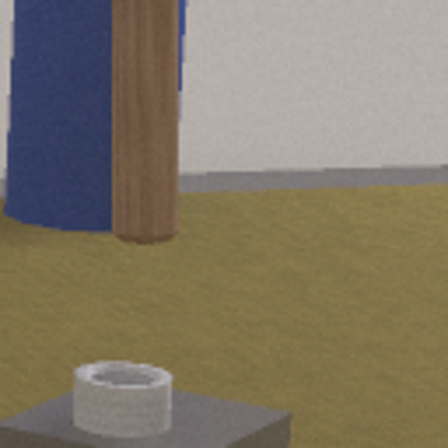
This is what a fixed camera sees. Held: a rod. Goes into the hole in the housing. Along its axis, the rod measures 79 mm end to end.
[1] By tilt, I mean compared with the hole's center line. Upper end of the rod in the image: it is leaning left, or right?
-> left

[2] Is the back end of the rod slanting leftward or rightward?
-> It slants leftward.

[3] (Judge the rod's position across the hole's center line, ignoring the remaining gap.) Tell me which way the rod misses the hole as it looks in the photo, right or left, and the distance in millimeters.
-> Right, 2.5 millimeters

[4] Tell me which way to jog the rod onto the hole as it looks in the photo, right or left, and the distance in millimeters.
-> Left, 2.5 millimeters

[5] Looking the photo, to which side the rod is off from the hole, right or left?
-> Right
